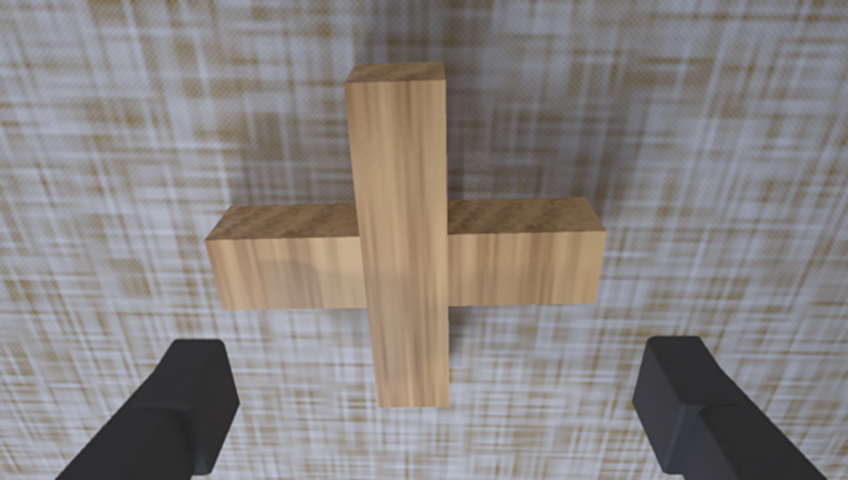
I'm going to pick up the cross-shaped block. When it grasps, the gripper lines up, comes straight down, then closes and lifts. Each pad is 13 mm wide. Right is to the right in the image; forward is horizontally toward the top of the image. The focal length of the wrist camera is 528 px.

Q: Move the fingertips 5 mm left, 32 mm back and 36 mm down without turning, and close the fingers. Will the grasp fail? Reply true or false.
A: false

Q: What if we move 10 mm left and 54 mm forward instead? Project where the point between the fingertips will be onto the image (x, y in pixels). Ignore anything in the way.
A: (357, 27)

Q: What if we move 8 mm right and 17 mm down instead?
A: (475, 310)

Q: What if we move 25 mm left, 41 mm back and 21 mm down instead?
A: (328, 434)
